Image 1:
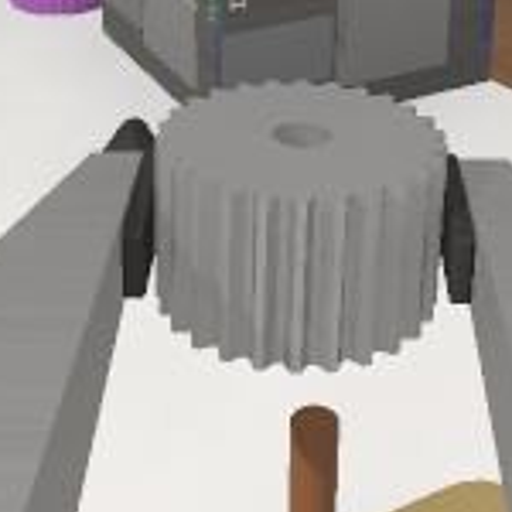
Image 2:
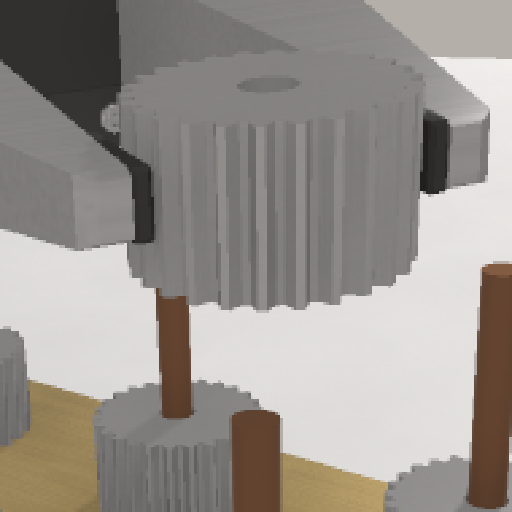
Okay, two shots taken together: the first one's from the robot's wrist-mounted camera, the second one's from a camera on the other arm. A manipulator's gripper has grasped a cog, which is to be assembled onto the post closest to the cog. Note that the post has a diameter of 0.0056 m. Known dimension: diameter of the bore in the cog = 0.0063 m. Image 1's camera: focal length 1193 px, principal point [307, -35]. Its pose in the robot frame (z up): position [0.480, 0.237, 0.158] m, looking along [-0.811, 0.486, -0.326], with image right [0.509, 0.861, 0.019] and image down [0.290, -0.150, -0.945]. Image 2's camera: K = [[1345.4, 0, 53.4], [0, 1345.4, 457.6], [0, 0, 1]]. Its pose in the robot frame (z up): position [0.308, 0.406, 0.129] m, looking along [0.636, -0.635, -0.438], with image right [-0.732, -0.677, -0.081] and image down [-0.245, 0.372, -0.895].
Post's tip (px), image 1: [314, 421]
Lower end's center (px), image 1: [296, 288]
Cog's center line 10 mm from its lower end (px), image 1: [299, 204]
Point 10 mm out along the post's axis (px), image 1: [316, 347]
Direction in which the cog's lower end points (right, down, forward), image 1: [-0.04, 0.96, 0.28]
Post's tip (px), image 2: [255, 419]
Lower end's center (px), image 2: [269, 255]
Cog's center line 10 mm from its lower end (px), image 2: [269, 162]
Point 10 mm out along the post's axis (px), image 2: [253, 334]
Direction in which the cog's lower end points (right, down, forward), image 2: [0.09, 0.87, 0.48]
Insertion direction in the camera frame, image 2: [0.08, 0.90, 0.44]
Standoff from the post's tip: 18.1 mm
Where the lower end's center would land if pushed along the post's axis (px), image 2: [271, 412]
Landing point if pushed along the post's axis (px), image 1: [293, 427]

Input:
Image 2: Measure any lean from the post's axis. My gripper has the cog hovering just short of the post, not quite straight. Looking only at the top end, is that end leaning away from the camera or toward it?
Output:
Toward the camera.

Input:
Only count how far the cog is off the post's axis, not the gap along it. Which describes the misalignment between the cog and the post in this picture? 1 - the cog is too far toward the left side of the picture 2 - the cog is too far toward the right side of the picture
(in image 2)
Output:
2

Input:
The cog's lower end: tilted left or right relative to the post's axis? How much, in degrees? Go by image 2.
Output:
0.2° left

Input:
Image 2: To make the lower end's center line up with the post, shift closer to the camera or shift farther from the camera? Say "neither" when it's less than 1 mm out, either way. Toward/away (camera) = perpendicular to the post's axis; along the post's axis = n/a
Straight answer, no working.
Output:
Closer

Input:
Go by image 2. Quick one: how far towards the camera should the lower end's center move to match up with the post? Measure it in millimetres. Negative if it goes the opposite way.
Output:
1.9

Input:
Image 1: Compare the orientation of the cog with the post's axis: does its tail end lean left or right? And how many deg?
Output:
1.0° right

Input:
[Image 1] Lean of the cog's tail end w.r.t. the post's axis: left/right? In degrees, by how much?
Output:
1.0° right

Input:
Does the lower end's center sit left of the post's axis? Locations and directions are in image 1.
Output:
Yes

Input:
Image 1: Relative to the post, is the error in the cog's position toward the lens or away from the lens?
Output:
Toward the lens

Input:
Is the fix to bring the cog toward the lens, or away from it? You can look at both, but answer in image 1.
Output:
Away from the lens, 1.0 mm.
